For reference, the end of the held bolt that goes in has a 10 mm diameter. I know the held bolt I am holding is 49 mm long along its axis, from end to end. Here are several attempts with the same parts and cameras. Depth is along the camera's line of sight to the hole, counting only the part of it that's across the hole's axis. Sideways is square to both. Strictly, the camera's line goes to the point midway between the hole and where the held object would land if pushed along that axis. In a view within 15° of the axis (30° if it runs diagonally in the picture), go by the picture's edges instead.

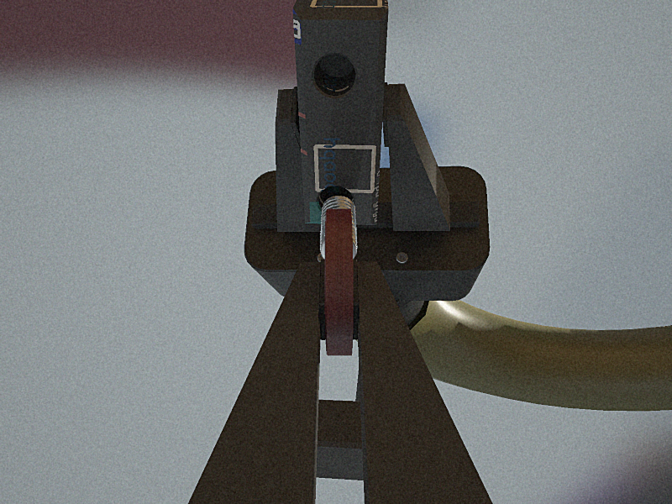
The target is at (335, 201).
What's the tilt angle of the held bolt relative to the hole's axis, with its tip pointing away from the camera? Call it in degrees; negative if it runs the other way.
0
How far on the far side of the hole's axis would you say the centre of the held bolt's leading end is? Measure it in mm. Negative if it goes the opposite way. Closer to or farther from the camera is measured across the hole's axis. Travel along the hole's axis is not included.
-1.2
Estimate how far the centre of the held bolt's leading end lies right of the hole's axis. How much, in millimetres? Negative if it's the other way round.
1.0
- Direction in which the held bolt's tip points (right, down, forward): [0.01, -0.63, 0.78]
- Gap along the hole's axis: 5.2 mm

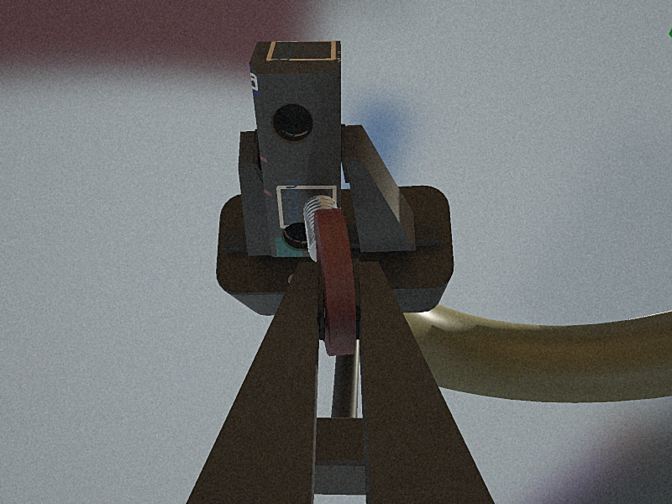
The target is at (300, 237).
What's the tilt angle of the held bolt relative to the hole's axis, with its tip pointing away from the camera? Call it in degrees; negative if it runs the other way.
1
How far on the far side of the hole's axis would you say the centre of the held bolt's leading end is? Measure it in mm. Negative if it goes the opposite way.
-13.7
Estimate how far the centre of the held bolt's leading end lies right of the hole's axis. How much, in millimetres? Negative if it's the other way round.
5.3
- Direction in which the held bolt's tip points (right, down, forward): [-0.12, -0.64, 0.76]
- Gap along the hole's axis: 3.0 mm

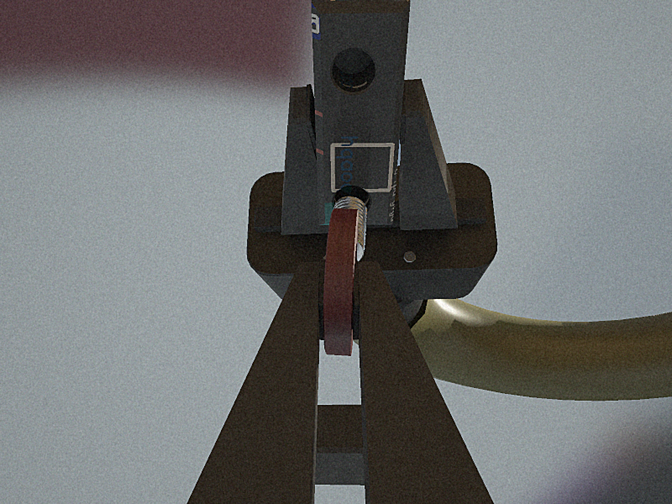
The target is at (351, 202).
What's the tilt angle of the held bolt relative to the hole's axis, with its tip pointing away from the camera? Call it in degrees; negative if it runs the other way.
1
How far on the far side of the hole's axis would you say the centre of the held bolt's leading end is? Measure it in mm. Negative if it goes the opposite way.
1.4
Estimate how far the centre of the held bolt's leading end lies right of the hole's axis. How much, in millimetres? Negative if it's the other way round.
-0.6
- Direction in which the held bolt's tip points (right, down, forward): [0.09, -0.62, 0.78]
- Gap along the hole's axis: 1.8 mm

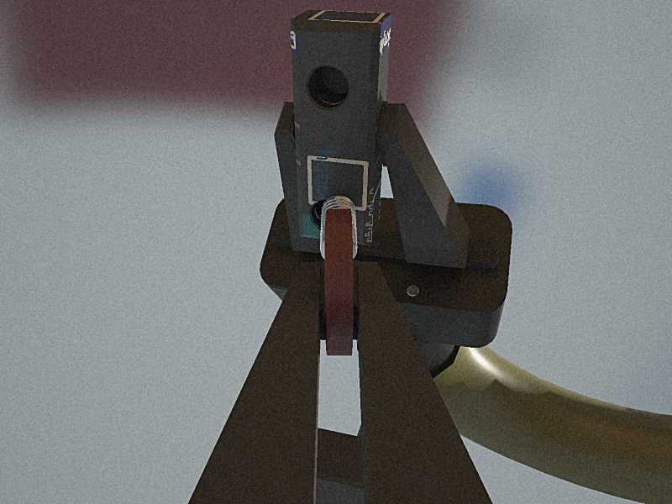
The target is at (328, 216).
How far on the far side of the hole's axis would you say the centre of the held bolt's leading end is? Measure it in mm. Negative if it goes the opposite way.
-4.9
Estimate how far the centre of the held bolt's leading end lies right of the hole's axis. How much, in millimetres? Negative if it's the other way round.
1.7
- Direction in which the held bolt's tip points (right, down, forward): [0.01, -0.63, 0.78]
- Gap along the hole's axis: 1.3 mm

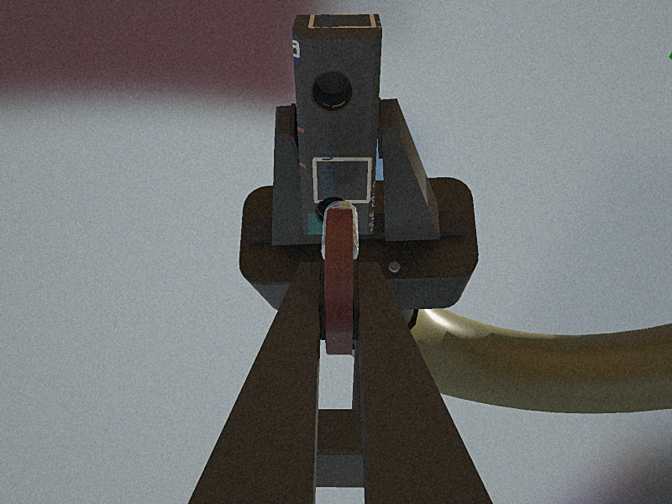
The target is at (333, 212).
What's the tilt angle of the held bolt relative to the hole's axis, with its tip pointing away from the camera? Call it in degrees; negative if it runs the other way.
2
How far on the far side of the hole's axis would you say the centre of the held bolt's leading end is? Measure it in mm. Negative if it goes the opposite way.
-4.7
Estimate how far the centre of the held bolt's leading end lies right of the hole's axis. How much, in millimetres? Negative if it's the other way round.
2.1
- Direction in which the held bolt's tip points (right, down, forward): [0.02, -0.58, 0.81]
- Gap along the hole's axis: 8.2 mm

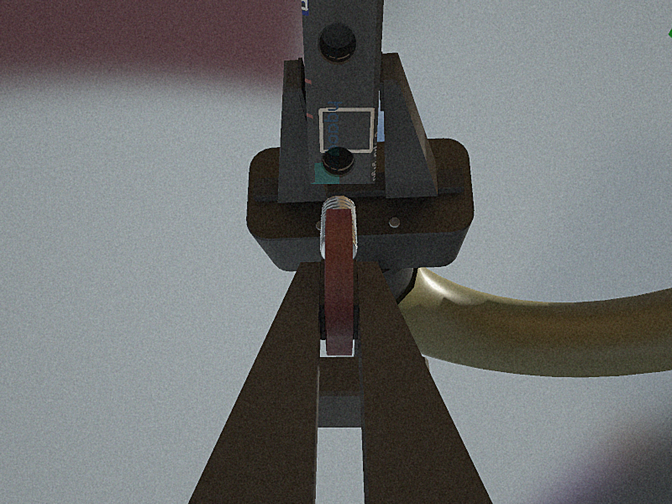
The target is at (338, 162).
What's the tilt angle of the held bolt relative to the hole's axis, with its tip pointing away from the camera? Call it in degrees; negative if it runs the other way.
0
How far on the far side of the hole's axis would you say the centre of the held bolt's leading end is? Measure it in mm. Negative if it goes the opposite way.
0.0
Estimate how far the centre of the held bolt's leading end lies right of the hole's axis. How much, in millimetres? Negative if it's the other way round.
0.0
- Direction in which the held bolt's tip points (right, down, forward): [0.01, -0.63, 0.78]
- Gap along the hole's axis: 27.6 mm

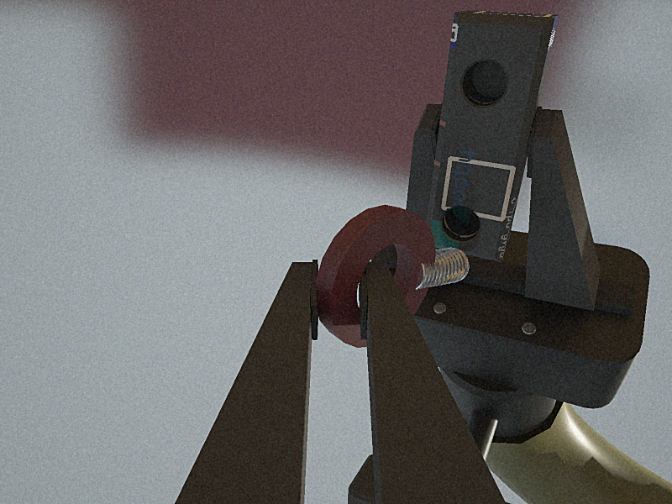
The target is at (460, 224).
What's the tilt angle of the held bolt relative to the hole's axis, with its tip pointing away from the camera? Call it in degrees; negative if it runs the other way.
5
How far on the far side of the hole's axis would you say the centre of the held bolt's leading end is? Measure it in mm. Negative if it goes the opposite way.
10.0
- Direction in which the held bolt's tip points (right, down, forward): [0.76, -0.08, 0.65]
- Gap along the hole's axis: 3.9 mm

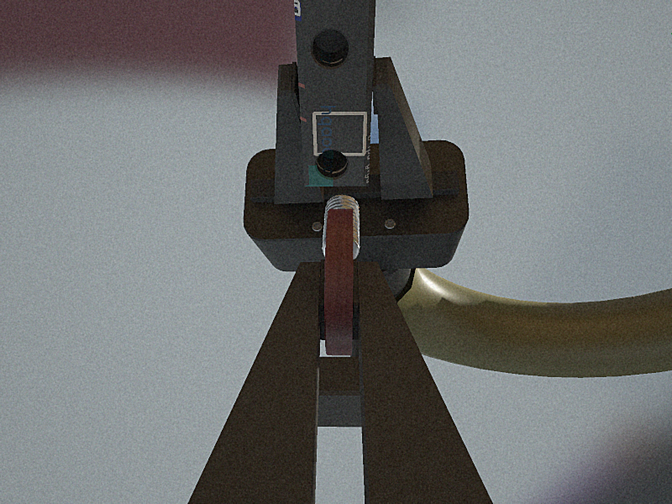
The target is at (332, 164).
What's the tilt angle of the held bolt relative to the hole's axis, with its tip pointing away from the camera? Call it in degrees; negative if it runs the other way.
-1
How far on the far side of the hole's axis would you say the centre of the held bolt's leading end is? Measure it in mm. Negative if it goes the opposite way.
-2.2
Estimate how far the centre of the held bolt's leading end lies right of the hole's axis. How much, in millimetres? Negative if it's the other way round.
3.3
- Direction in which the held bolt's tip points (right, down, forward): [0.03, -0.64, 0.77]
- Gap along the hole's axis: 28.8 mm
